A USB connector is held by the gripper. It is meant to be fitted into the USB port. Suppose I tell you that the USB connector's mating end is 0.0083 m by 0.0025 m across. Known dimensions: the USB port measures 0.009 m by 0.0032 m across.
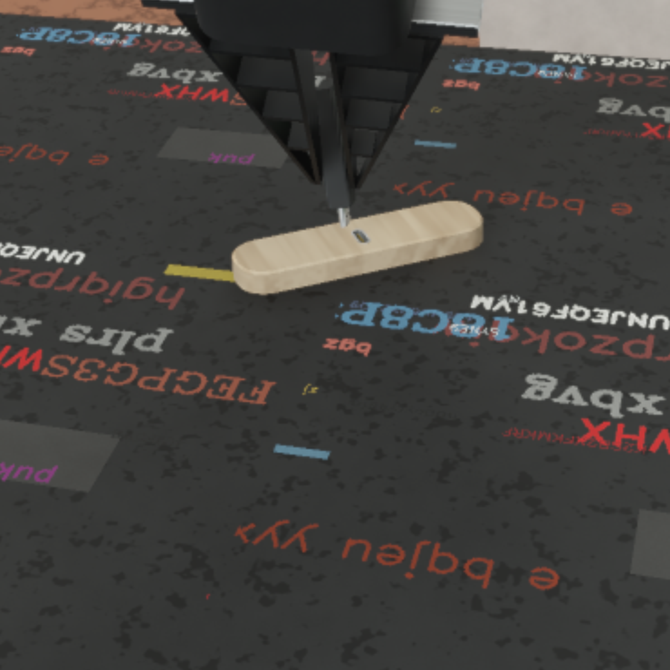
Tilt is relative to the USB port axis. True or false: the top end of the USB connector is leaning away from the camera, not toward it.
True

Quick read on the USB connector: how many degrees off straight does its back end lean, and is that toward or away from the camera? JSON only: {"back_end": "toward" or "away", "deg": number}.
{"back_end": "away", "deg": 14.5}

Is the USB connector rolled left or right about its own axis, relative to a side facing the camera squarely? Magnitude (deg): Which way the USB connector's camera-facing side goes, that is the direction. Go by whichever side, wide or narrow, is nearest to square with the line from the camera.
Hard to tell from this view: probably between 32.0° left and 3.0° right. A closer look or another angle would help.

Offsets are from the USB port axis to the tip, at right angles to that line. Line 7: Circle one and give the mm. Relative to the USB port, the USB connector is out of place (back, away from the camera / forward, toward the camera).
Forward, toward the camera, 3.1 mm

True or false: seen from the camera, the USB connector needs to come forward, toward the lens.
False

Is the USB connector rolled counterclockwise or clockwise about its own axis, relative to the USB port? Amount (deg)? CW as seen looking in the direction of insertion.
Hard to tell from this view: probably between 55.0° clockwise and 20.0° clockwise. I'd look again from closer, or from another side.

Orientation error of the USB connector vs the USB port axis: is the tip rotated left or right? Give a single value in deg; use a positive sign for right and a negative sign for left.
7.3

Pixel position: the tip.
[345, 224]

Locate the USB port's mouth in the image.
[360, 236]

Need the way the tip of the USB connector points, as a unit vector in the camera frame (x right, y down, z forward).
[0.16, 0.97, 0.19]

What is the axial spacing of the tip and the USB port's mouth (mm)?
6.8

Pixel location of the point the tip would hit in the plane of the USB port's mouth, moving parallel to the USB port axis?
[346, 241]

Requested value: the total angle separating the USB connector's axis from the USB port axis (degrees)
16.2
